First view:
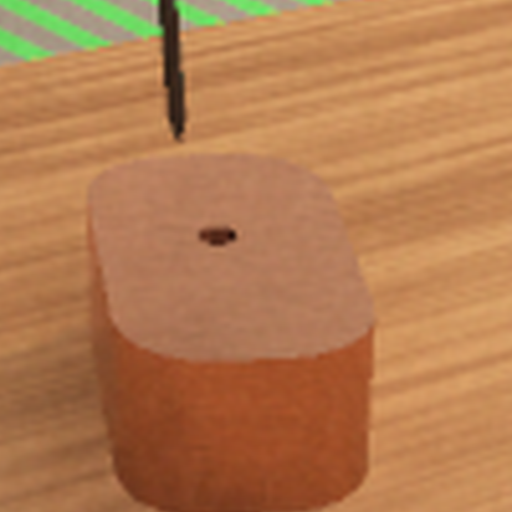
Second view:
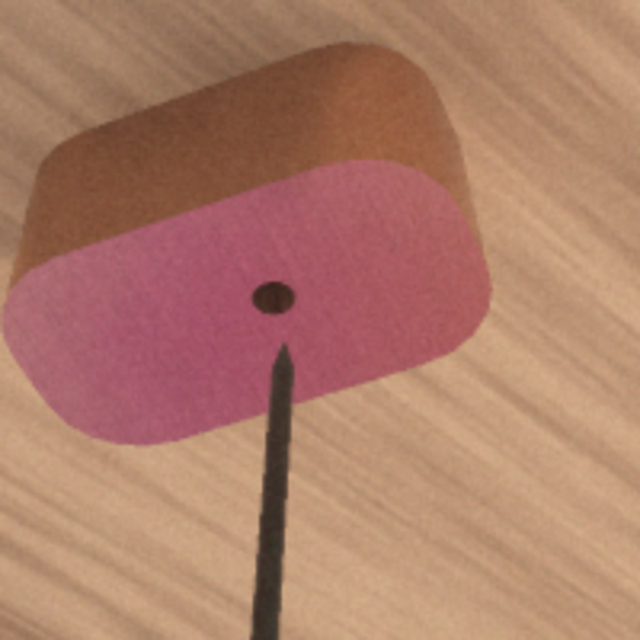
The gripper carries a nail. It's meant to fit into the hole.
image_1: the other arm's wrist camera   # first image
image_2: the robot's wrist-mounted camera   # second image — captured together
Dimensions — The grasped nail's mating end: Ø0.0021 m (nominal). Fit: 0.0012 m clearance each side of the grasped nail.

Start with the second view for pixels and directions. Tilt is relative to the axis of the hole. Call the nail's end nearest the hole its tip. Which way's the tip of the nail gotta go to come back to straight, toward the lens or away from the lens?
Toward
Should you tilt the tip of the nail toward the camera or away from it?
toward
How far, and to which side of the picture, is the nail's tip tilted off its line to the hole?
4° to the right
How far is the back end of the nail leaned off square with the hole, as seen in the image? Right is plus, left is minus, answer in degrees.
-4°
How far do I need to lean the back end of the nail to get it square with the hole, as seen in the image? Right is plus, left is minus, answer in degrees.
4°
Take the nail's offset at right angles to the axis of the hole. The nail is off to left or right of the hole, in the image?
Right
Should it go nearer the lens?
No
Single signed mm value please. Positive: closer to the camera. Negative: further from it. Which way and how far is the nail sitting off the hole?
5
